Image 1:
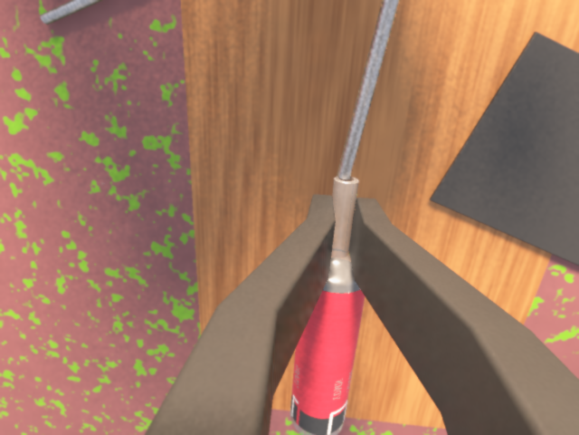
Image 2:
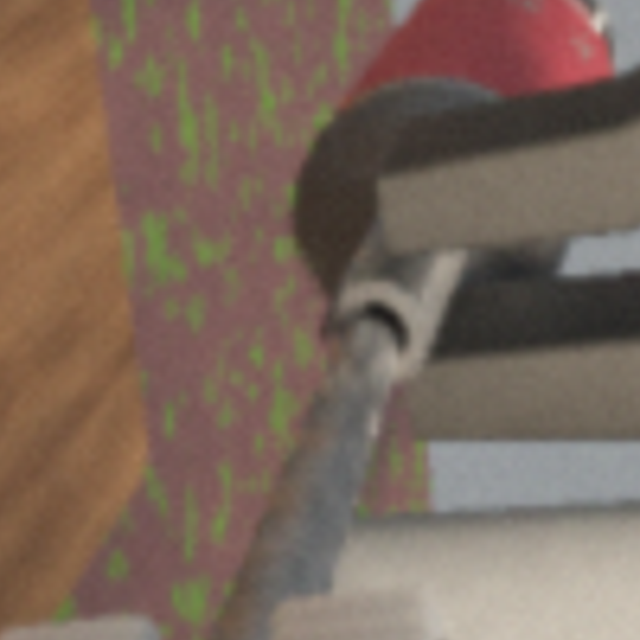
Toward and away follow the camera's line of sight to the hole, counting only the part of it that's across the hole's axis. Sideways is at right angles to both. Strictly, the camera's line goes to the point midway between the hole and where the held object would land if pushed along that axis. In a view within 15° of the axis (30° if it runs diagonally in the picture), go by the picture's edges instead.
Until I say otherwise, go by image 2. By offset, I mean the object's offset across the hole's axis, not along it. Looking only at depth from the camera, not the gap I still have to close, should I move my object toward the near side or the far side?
Toward the near side.
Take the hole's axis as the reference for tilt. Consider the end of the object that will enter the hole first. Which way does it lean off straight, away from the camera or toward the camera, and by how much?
Away from the camera, 9°
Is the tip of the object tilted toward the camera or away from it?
away
